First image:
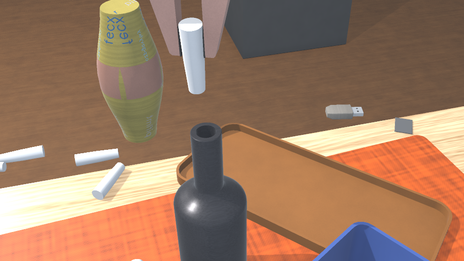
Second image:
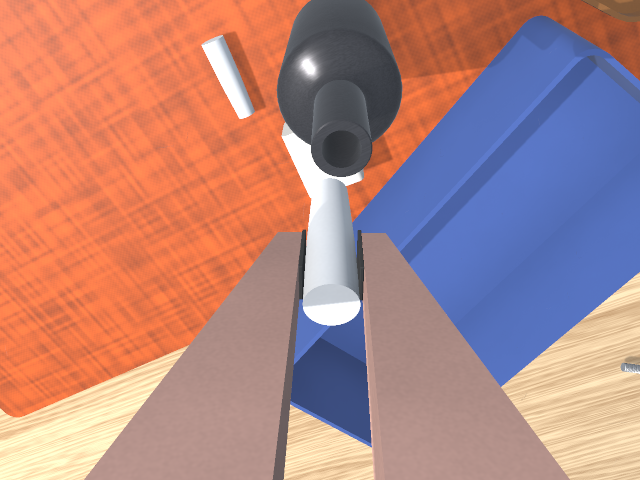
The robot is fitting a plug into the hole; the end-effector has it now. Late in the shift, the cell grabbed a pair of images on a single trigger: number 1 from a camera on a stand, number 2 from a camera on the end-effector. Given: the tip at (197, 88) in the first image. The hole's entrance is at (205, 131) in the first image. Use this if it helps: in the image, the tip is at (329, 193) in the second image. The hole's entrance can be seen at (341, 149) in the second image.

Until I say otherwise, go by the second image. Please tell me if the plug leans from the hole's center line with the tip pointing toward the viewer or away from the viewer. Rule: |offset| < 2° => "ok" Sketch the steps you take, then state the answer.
Tip at (329, 193)
30 mm back along its center line: (331, 269)
If it were straight, that would be at (329, 254)
The difference has a component of 15.9 px away from the viewer
At about 3.89 px/mm, that's 15.9 / 3.89 = 4.1 mm
Its back end leans asin(4.1 / 30) = 8° that way, so its tip points toward the viewer
So: Toward
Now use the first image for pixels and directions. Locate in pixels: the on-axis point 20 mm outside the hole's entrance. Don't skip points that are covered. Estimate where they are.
(204, 103)
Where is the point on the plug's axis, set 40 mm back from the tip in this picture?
(190, 26)
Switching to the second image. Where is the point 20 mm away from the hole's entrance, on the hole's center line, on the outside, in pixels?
(342, 177)
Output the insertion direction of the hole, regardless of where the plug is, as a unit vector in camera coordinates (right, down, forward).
[0.02, -0.51, 0.86]
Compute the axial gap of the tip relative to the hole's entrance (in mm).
29.3 mm
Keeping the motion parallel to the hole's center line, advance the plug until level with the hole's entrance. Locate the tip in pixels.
(330, 150)
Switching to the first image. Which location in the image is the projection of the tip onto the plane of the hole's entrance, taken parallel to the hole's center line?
(200, 131)
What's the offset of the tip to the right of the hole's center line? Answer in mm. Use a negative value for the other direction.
-3.4
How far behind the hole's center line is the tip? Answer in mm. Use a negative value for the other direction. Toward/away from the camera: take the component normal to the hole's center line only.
0.6
